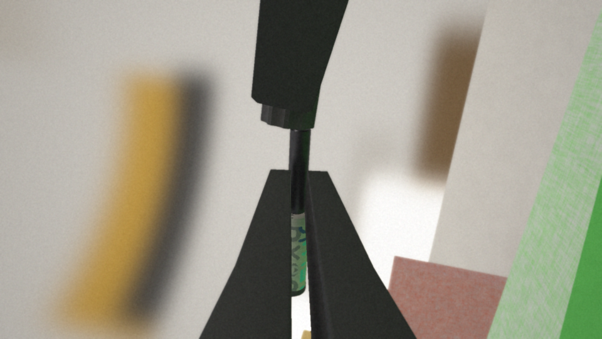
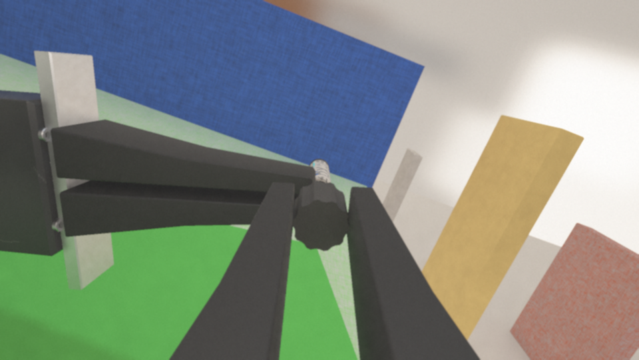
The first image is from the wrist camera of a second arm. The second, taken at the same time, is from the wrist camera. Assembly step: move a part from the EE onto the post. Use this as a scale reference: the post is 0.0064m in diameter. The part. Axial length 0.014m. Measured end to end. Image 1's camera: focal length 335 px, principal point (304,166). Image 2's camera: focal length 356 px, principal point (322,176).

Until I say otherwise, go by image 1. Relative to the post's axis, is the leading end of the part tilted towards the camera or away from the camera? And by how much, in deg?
0 deg

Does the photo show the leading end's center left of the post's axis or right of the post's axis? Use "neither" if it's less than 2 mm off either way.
Left

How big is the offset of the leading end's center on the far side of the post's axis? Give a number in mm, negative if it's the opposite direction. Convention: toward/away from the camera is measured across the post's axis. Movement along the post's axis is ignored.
-0.7

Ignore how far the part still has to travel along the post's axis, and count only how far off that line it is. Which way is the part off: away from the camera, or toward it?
toward

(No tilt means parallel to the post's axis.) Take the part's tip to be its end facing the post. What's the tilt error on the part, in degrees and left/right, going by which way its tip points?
5° left
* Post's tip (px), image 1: (300,128)
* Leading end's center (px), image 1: (287,122)
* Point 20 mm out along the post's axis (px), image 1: (304,58)
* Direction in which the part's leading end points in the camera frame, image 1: [-0.15, 0.93, 0.34]
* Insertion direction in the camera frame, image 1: [-0.05, 0.94, 0.35]
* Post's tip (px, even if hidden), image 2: (321,214)
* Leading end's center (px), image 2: (320,204)
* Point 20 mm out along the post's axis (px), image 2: (323,242)
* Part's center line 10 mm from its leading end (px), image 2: (320,219)
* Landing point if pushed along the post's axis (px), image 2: (320,202)
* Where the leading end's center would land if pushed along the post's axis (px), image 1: (287,127)

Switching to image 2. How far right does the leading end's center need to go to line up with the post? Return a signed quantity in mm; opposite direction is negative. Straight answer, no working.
+0.2

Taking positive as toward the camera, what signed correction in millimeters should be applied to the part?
-4.0 mm

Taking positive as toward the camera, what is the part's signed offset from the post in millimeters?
+4.0 mm
